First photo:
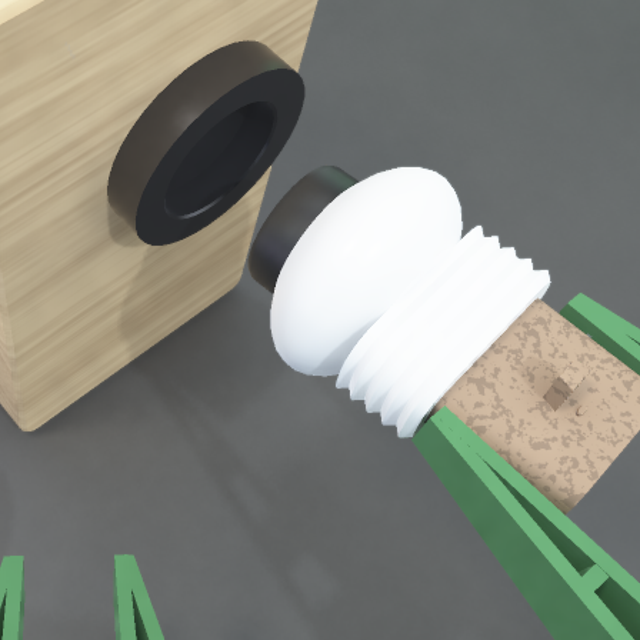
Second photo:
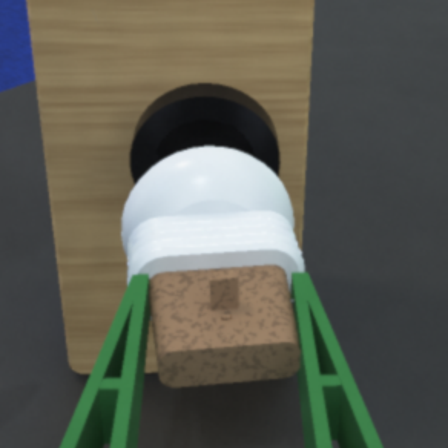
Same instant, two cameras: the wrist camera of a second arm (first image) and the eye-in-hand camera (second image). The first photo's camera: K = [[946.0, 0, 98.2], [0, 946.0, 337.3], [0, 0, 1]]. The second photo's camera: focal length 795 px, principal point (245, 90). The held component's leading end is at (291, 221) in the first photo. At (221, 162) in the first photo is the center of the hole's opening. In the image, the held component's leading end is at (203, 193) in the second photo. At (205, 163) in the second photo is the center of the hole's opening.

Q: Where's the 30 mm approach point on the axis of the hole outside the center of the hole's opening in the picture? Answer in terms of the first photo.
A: (351, 287)
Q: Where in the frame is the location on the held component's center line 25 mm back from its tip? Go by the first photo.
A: (423, 317)
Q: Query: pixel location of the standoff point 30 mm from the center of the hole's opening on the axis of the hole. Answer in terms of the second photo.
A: (203, 239)
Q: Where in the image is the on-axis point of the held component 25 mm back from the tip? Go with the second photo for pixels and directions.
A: (213, 256)
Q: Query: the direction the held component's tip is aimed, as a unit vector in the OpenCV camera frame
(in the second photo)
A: [-0.13, -0.36, 0.92]
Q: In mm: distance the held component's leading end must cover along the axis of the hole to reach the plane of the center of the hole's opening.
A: 16 mm
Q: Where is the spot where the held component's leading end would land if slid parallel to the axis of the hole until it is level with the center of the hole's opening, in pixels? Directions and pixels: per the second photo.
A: (204, 156)
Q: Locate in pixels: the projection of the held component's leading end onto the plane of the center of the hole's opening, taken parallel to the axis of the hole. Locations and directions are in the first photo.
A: (222, 155)
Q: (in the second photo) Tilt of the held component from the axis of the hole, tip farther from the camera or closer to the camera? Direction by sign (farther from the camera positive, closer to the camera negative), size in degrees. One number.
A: +5
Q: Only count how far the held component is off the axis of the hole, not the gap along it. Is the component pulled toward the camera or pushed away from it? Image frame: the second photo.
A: pulled
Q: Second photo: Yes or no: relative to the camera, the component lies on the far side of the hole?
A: No
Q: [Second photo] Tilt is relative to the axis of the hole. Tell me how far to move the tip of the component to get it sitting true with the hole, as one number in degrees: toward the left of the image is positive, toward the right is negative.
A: -5°
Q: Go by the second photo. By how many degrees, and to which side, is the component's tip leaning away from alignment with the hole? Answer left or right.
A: 5 degrees, left
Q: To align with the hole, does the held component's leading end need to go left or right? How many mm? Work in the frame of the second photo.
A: 0 mm
